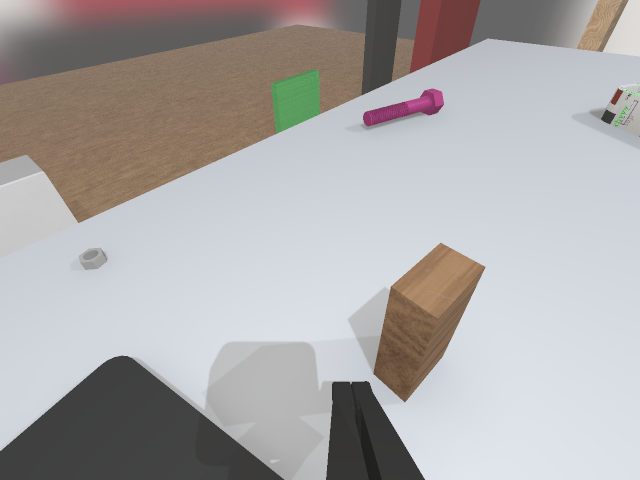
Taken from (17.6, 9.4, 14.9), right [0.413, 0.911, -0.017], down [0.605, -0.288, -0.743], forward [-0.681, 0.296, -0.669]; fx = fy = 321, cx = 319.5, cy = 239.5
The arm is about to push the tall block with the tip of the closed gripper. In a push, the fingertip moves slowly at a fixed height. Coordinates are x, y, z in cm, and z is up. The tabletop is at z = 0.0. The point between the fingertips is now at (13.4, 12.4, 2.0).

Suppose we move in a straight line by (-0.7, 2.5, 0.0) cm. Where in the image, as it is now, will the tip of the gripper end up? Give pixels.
(395, 359)

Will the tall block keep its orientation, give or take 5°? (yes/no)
yes
